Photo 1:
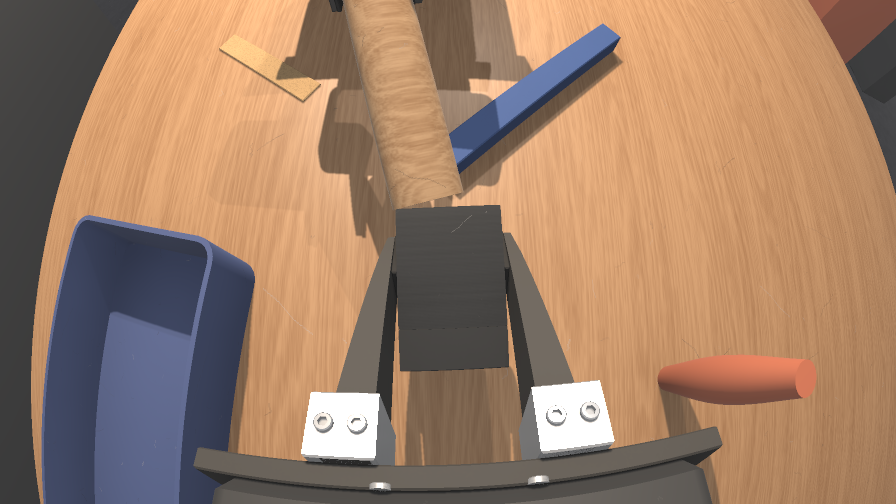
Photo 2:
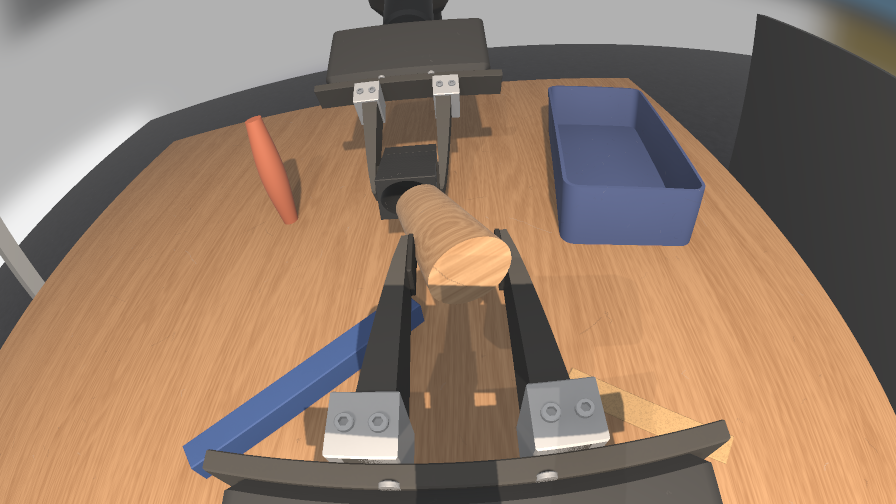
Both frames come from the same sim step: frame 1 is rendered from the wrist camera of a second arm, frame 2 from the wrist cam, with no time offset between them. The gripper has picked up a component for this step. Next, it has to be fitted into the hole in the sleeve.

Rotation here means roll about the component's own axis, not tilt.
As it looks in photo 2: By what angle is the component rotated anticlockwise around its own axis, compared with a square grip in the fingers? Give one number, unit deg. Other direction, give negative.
23
